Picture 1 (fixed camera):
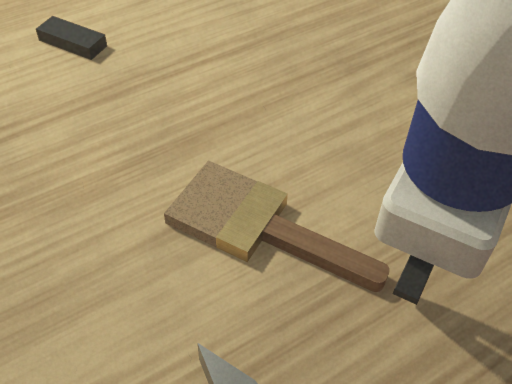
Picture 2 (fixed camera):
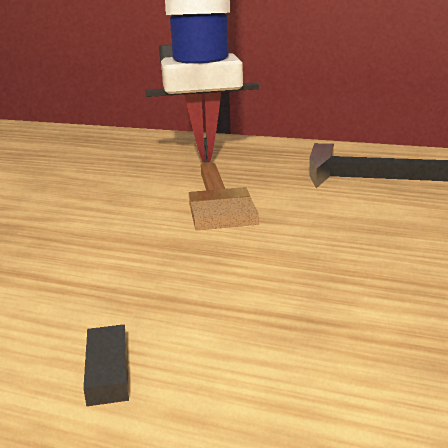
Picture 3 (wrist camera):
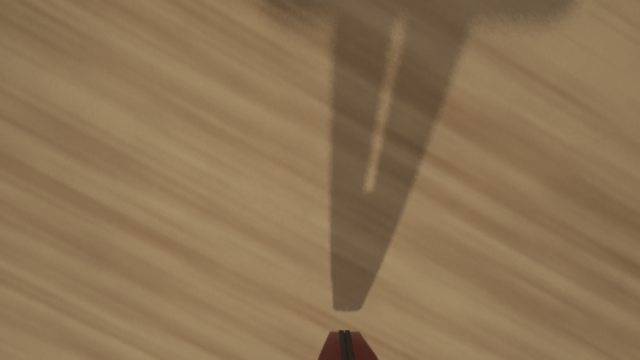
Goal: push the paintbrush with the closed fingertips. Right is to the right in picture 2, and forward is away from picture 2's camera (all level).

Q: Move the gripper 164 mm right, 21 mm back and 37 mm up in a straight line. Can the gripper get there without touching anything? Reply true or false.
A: true
